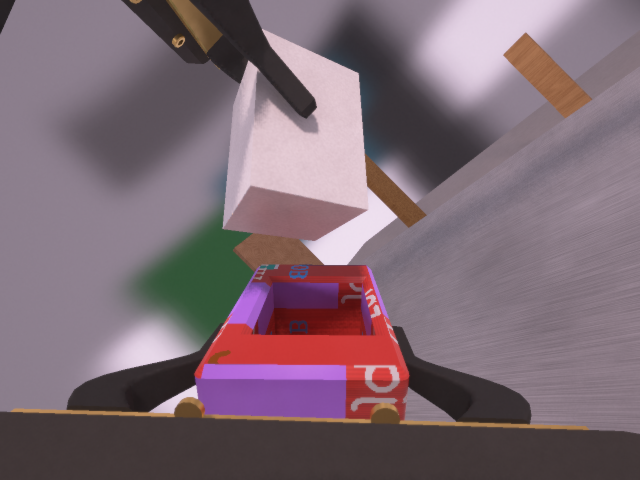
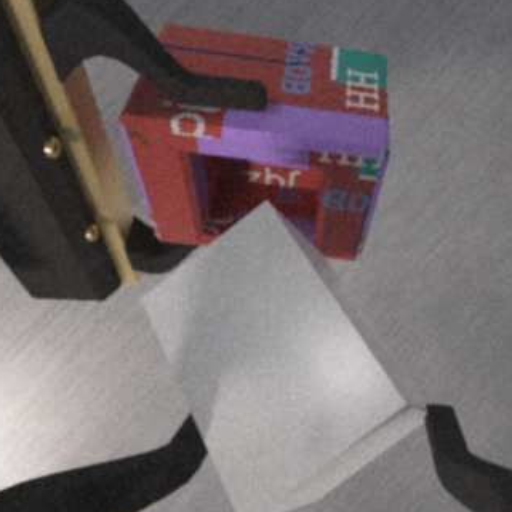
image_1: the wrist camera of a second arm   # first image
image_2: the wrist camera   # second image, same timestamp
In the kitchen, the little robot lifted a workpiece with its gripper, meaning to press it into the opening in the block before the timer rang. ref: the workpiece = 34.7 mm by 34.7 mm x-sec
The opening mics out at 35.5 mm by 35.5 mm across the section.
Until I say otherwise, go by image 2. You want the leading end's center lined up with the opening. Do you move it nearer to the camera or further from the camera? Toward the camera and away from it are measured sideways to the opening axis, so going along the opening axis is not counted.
Further
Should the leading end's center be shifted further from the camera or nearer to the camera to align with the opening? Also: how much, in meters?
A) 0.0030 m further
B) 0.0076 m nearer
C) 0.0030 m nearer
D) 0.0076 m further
D
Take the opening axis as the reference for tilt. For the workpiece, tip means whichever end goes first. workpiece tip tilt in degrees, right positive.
-33
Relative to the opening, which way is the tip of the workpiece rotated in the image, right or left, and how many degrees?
Left, 33 degrees
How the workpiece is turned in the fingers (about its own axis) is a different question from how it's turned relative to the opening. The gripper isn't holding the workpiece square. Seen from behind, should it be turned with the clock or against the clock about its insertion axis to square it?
It should be turned with the clock.
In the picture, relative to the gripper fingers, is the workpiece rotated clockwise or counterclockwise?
It's rotated counterclockwise.
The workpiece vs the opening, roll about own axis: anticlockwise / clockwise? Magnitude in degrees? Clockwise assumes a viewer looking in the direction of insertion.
Anticlockwise, 29°
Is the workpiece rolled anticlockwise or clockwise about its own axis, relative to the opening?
Anticlockwise
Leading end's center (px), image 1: (290, 220)
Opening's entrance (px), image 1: (315, 299)
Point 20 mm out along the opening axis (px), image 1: (315, 243)
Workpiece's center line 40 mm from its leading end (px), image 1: (291, 114)
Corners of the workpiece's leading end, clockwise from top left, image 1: (250, 185), (368, 210), (315, 241), (222, 229)
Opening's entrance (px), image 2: (257, 209)
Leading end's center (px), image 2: (243, 274)
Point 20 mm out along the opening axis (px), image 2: (247, 266)
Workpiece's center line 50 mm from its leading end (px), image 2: (351, 457)
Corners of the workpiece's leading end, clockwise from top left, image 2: (140, 298), (266, 199), (323, 255), (225, 330)
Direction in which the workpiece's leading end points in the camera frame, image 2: [-0.53, -0.73, 0.44]
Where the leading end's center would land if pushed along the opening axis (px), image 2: (258, 191)
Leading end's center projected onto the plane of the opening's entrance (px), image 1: (292, 299)
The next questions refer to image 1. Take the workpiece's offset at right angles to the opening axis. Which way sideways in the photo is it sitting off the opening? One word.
left
